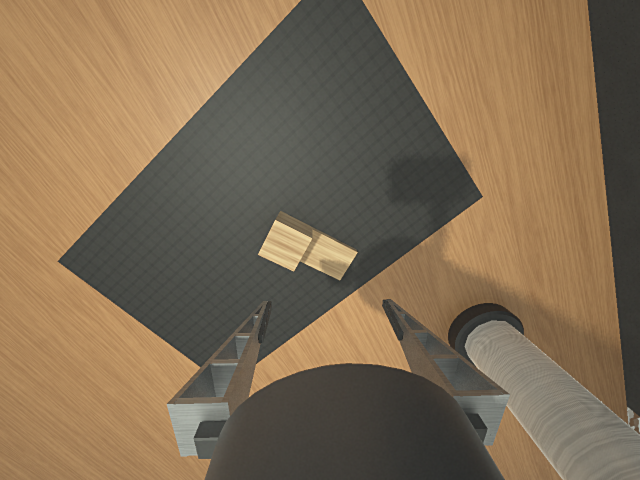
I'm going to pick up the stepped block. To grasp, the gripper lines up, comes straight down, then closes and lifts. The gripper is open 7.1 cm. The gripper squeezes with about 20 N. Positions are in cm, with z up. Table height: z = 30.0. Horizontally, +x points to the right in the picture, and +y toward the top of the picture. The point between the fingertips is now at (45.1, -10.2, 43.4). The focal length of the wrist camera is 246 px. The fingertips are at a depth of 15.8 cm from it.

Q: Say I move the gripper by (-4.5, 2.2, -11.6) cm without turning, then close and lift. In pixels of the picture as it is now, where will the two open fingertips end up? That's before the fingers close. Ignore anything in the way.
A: (244, 224) and (312, 223)

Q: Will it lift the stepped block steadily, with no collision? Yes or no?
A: No

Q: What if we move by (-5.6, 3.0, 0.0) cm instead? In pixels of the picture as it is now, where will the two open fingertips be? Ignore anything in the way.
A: (173, 261) and (293, 260)

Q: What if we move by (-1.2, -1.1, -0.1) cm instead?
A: (255, 318) and (363, 316)

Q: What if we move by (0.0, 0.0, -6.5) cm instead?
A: (283, 262) and (362, 261)

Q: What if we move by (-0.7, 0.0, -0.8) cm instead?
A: (262, 297) and (367, 295)
